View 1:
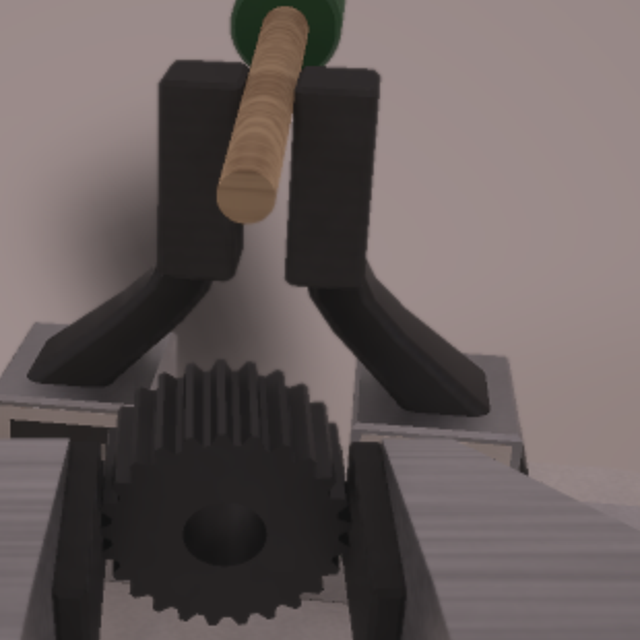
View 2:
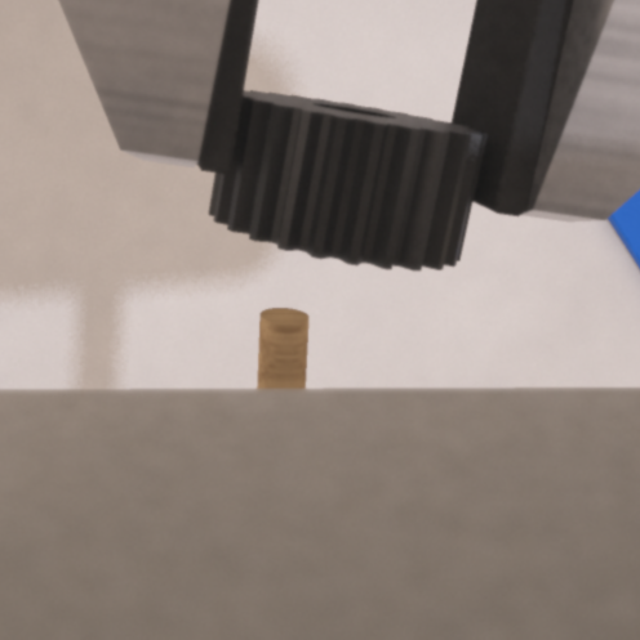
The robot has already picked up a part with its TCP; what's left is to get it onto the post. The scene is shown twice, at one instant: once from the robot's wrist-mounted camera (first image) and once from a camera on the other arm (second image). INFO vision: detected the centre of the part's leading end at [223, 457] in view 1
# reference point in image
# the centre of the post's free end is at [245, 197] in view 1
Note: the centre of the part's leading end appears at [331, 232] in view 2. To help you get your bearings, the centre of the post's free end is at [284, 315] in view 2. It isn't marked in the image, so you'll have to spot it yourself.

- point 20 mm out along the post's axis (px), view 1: [216, 323]
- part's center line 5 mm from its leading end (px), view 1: [224, 495]
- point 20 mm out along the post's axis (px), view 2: [293, 121]
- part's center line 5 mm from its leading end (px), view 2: [342, 171]
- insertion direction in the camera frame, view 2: [-0.02, 0.99, 0.16]
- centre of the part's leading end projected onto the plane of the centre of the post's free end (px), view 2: [322, 386]
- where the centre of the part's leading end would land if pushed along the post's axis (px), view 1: [240, 370]

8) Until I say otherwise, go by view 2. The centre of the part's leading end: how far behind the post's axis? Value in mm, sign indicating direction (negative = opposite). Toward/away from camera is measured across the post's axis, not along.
-17.2

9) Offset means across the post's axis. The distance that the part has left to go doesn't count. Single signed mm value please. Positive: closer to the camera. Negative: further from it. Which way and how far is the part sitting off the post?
17.2

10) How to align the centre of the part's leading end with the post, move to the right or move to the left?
left

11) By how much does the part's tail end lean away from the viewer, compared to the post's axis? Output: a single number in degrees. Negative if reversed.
1

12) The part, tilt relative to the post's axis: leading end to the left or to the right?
left

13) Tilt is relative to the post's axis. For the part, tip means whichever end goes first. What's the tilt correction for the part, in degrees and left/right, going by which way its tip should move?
7° right
